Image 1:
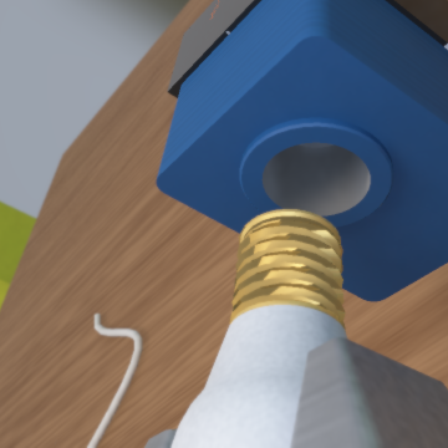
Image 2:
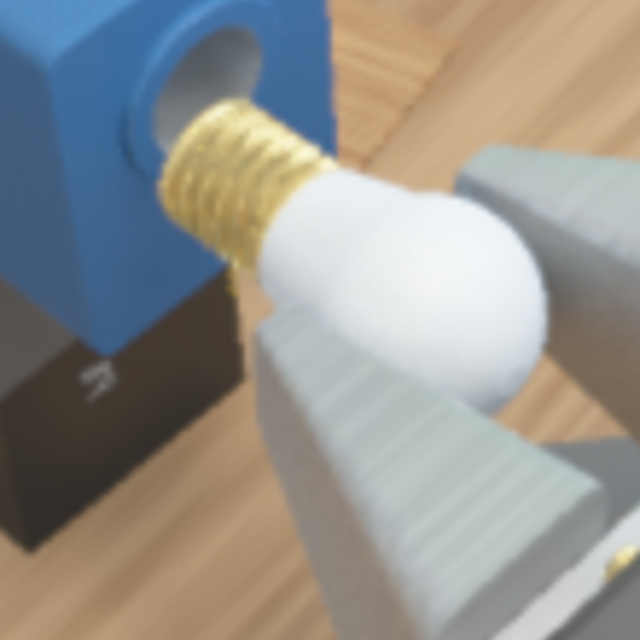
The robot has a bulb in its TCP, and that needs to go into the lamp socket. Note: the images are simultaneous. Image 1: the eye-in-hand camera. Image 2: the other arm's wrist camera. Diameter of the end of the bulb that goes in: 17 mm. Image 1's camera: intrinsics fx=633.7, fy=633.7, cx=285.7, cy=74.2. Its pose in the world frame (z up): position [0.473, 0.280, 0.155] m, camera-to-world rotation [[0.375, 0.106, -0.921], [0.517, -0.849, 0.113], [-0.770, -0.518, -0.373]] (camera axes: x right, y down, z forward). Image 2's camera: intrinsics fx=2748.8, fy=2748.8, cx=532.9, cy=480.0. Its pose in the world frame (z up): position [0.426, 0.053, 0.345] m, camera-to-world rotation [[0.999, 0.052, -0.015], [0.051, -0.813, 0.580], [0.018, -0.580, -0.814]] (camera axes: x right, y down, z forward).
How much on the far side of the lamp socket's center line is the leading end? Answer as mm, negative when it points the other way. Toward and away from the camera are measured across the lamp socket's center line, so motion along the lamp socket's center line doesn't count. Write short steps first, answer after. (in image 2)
Image 2: leading end at (208, 159), lamp socket at (208, 91)
Image 1: leading end at (290, 239), lamp socket at (316, 181)
Let g be the gap along the axis, d the offset away from image 2's camera, and s the offset downward in image 2
s ≈ 6.5 mm
In image 2 it looks 4.6 mm out along the axis: 0.84 g + 0.54 d - 0.01 s = 4.6
In image 1 it looks -4.1 mm across the axis (right is positive): 0.98 d - 0.19 s = -4.1
Solving: g = 7.4 mm, d = -2.9 mm
=> -2.9

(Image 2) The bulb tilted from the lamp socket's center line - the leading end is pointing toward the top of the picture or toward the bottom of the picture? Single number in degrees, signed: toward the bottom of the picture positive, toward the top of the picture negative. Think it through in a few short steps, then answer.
Leading end at (208, 159)
30 mm back along its center line: (392, 293)
If it were straight, that would be at (392, 293)
The difference has a component of 0.0 px toward the bottom of the picture
At about 8.78 px/mm, that's 0.0 / 8.78 = 0.0 mm
Its tail end leans asin(0.0 / 30) = 0° that way
=> 0
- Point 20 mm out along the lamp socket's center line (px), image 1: (316, 287)
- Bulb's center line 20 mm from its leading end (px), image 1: (286, 358)
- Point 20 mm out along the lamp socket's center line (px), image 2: (326, 176)
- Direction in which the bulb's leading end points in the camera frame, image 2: [-0.74, -0.55, 0.38]
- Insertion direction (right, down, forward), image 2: [-0.74, -0.55, 0.38]
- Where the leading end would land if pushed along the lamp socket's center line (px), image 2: (165, 127)
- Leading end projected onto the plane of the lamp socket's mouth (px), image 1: (292, 204)
